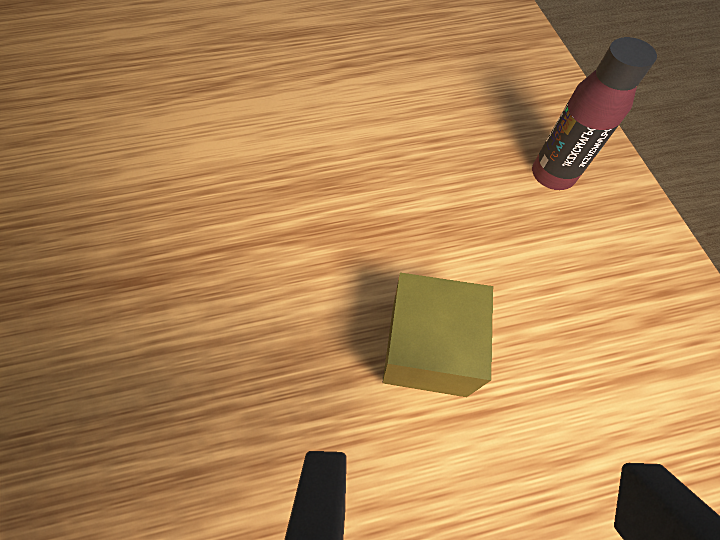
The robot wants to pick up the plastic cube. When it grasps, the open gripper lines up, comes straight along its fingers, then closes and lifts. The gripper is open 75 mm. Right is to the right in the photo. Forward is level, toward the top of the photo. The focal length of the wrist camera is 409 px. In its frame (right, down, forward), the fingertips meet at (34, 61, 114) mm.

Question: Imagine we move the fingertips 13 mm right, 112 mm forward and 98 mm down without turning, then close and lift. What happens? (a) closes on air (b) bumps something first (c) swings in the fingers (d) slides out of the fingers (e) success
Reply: e

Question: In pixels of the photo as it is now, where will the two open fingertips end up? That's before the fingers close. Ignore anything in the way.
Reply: (374, 274) and (496, 278)

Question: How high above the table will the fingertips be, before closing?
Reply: 54 mm

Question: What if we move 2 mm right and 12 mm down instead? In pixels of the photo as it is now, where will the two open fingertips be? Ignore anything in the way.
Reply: (353, 482) and (599, 491)

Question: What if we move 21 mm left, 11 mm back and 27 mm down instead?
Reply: (283, 517) and (512, 526)

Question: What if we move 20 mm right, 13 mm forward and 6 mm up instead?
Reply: (415, 433) and (685, 443)

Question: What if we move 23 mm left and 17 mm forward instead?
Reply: (268, 420) and (520, 429)
